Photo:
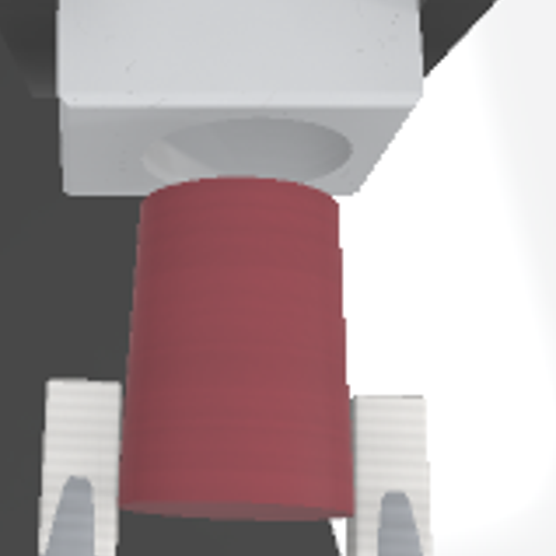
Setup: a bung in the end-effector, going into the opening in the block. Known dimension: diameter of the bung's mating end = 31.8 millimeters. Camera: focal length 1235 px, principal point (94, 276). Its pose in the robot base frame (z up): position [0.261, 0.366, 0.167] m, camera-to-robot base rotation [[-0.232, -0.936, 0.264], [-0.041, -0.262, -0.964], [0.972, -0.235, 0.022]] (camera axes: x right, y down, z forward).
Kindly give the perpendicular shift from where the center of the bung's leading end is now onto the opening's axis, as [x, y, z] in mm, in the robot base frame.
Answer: [-0.4, -4.3, 1.7]
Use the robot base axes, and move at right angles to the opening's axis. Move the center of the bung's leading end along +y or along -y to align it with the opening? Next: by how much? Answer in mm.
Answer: 4.3 mm -y
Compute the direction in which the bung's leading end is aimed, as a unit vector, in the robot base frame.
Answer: [0.96, 0.01, 0.28]
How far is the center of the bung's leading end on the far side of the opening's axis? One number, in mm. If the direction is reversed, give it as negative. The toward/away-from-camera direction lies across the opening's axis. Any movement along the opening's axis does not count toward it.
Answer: -4.4
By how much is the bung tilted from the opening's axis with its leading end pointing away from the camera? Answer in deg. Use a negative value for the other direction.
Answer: 0
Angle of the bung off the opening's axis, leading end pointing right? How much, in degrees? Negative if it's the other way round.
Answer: 3
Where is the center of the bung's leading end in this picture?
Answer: (239, 209)
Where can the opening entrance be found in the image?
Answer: (246, 157)
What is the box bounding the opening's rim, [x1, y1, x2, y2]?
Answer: [142, 118, 351, 191]
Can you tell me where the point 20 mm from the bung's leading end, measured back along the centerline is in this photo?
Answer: (237, 338)
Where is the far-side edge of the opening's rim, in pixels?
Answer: (247, 191)
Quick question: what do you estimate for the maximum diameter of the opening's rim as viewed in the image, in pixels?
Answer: 209
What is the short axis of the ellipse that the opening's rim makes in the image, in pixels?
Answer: 73
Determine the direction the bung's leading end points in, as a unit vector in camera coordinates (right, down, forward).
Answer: [0.04, -0.97, 0.25]
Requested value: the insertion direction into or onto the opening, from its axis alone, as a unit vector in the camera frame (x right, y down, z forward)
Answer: [-0.01, -0.97, 0.26]
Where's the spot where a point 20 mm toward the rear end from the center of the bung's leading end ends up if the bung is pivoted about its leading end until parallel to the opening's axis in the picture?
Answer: (244, 338)
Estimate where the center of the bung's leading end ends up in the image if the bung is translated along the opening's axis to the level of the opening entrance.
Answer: (236, 148)
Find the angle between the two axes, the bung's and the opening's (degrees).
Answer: 3
